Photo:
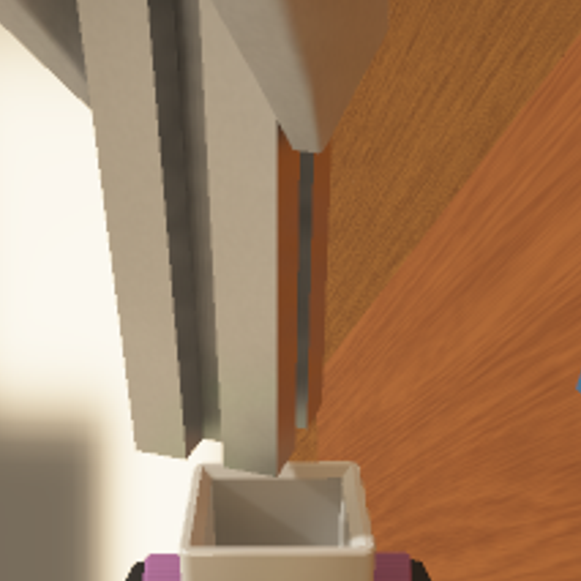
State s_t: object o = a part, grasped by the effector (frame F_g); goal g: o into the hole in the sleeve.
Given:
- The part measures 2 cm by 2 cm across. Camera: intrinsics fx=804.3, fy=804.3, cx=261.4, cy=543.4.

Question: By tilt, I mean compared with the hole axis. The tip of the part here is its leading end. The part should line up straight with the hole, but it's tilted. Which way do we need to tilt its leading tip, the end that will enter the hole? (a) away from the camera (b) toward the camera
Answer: b
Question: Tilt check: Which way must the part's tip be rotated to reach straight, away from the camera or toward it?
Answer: The tip must be rotated 6° toward the camera.
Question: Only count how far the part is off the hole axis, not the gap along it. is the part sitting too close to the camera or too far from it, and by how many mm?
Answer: too far from the camera, 2.2 mm
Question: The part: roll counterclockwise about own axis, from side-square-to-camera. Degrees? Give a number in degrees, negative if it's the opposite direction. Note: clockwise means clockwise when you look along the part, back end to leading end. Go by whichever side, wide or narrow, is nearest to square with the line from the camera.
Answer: -23
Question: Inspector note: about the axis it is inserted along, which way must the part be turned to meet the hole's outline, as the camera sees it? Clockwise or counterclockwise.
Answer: counterclockwise
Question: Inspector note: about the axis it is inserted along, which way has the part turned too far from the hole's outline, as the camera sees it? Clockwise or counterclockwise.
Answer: clockwise
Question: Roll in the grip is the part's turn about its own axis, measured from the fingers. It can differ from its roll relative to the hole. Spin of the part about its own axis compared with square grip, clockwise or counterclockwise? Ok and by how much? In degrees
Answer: Counterclockwise, 17°
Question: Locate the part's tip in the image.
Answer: (232, 426)
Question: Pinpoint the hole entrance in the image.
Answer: (276, 502)
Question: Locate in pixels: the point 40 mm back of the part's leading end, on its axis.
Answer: (219, 103)
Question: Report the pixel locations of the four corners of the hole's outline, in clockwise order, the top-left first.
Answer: (211, 470), (342, 469), (353, 539), (201, 540)
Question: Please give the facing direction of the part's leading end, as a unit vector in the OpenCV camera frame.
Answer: [0.01, 0.78, 0.62]
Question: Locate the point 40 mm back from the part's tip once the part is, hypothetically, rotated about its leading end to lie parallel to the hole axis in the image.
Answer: (219, 99)
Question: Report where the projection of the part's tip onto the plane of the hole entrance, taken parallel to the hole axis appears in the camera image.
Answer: (235, 495)
